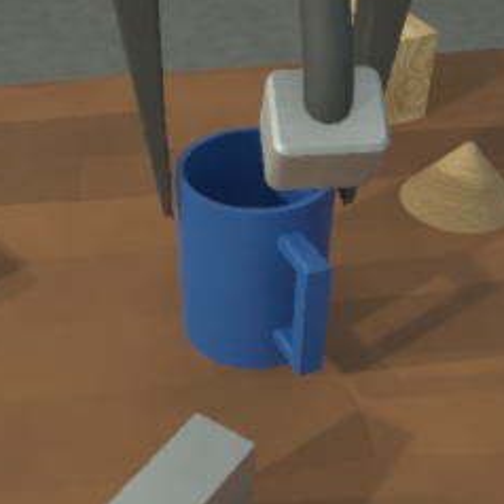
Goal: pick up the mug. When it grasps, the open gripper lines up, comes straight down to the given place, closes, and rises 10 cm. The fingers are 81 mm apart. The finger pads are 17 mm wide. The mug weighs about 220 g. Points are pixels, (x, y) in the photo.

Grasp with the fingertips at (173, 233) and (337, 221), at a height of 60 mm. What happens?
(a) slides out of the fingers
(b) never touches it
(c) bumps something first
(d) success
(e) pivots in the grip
d
